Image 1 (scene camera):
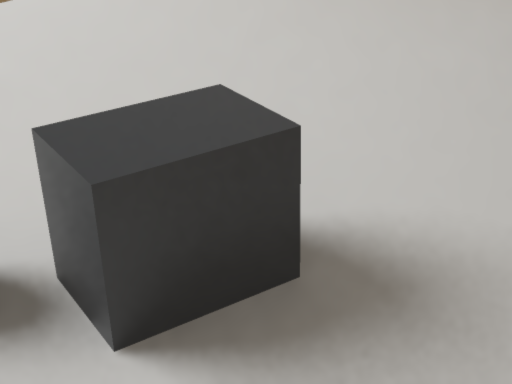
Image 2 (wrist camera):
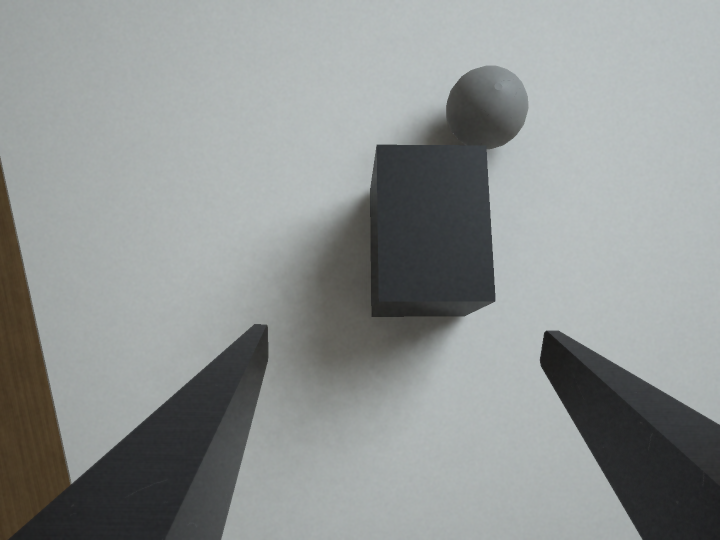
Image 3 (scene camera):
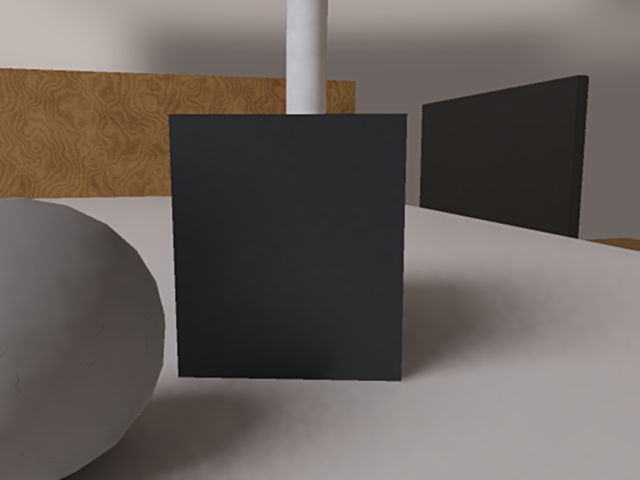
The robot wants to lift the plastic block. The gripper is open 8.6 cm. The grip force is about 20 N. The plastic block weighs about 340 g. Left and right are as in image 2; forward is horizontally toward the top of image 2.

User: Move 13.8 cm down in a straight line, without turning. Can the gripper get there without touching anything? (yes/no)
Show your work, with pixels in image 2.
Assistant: Path of the gripper's tip: (406, 343) to (377, 357)
Height above the table: 17.3 cm to 3.5 cm
Nothing is in the way.
Answer: yes
